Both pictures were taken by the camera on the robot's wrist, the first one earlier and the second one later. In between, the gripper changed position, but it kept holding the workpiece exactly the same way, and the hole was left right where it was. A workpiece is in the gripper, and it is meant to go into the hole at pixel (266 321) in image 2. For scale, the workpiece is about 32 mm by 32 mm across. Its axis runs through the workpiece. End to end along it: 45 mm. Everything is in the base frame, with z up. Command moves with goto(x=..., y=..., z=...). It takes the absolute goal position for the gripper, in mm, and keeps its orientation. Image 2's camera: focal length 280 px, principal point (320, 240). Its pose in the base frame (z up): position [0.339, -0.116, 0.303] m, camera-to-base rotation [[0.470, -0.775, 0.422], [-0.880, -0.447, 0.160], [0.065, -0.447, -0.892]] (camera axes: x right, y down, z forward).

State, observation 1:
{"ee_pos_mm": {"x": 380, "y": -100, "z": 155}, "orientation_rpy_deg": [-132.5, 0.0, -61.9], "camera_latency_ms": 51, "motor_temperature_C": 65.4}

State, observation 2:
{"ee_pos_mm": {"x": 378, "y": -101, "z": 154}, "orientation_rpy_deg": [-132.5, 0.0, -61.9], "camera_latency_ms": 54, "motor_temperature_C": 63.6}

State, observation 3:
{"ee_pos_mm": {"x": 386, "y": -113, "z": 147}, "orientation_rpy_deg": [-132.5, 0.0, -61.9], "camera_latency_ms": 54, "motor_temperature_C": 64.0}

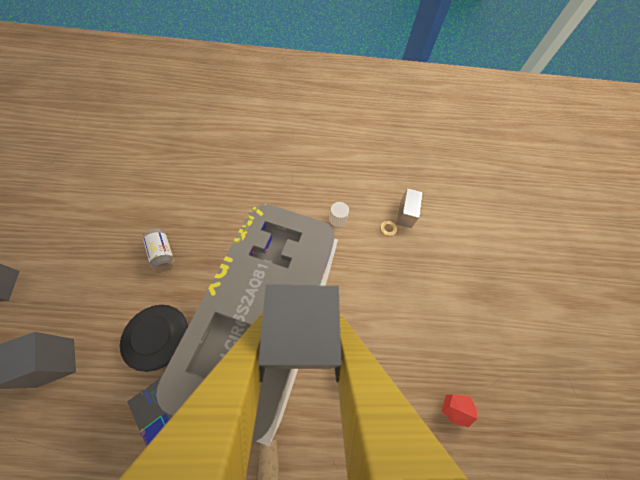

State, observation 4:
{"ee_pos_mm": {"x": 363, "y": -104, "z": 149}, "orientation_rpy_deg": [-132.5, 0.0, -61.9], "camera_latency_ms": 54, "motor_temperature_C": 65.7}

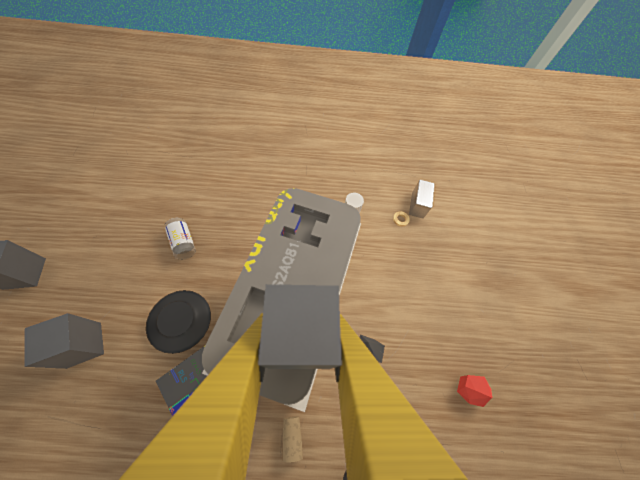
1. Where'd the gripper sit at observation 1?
{"x": 380, "y": -100, "z": 155}
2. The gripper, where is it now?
{"x": 363, "y": -104, "z": 149}
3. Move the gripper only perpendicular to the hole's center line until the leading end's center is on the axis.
goto(x=361, y=-82, z=149)
